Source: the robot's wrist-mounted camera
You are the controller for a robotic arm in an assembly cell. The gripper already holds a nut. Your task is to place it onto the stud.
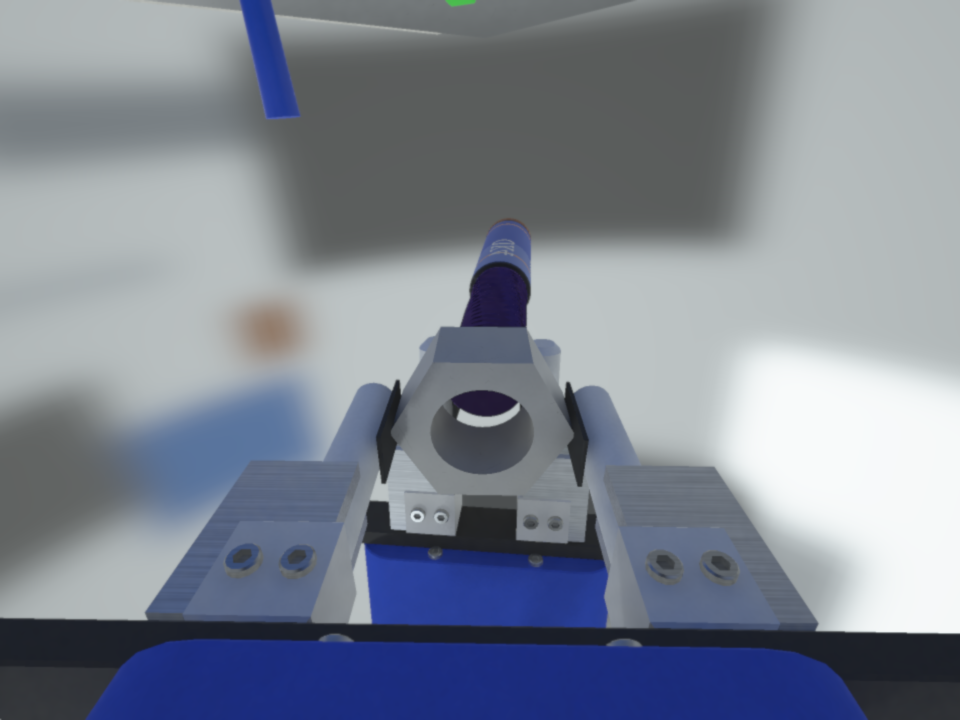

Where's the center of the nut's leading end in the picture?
(482, 390)

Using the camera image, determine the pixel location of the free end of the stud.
(484, 385)

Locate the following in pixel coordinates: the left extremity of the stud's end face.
(446, 378)

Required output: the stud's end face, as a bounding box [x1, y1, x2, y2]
[446, 351, 522, 416]

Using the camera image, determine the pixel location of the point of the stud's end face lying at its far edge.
(478, 415)

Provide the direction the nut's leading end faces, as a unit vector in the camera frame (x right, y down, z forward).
[0.01, -0.46, 0.89]

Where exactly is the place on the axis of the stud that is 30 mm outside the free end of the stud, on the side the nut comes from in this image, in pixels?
(472, 453)

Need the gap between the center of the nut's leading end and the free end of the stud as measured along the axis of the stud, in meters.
0.0029 m

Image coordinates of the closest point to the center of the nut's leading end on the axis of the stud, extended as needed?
(483, 390)

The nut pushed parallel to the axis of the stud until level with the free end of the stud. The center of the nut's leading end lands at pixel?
(483, 384)

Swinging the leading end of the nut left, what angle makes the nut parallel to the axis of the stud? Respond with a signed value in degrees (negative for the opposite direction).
-5

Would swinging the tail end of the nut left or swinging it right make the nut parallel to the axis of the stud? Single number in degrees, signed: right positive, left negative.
-5
